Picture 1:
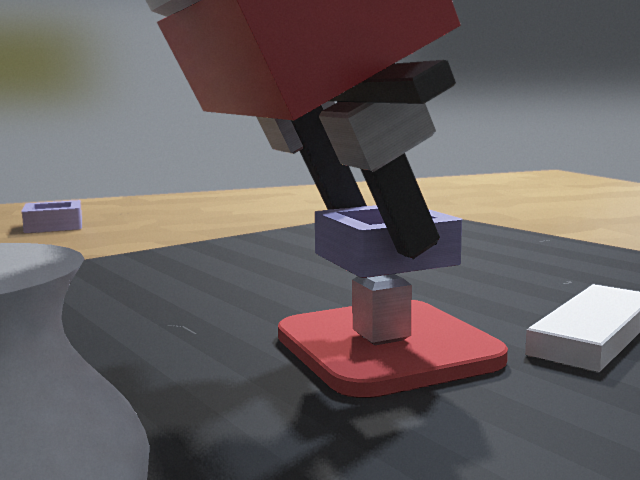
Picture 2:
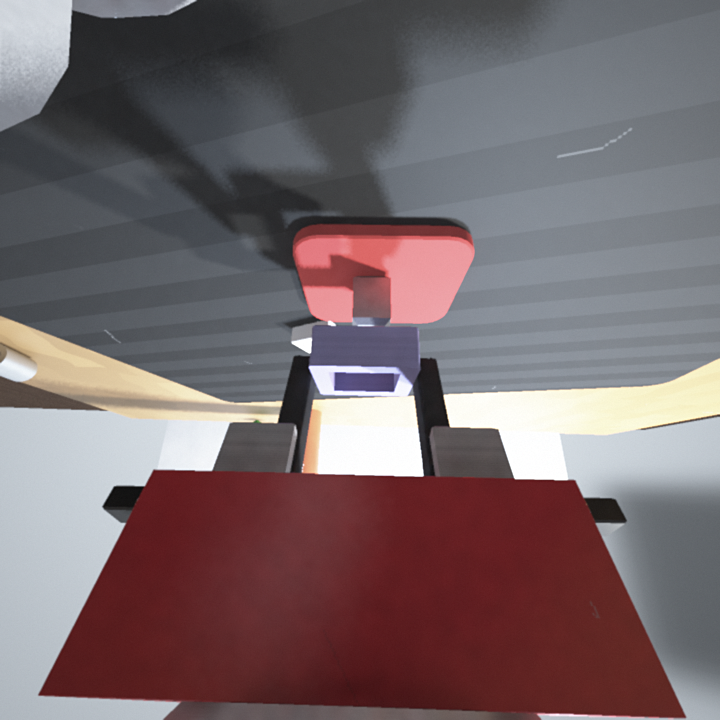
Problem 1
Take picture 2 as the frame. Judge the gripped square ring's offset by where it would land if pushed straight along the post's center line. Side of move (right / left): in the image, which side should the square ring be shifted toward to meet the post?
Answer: Right
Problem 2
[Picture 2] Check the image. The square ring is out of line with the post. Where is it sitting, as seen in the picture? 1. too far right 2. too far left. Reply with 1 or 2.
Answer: 2
